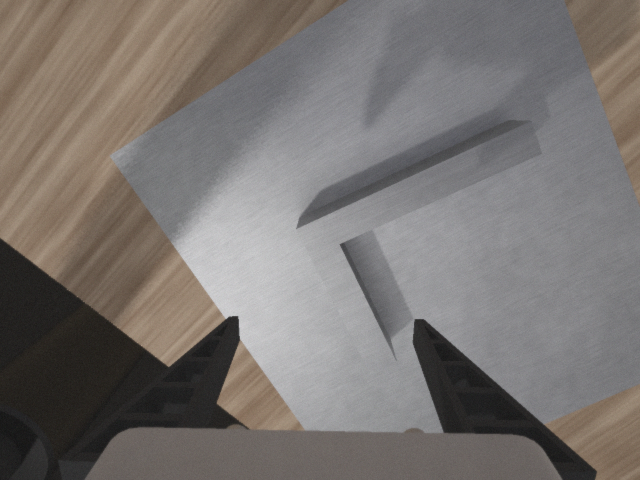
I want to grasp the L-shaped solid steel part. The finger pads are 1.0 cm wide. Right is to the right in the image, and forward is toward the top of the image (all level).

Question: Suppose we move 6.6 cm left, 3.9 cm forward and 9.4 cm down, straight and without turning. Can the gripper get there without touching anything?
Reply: Yes

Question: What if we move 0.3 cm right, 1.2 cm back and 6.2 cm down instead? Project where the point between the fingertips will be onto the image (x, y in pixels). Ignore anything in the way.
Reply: [332, 291]

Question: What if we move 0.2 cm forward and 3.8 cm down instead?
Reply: [327, 285]

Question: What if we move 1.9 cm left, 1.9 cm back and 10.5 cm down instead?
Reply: [296, 272]

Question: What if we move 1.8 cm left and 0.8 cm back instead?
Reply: [280, 348]
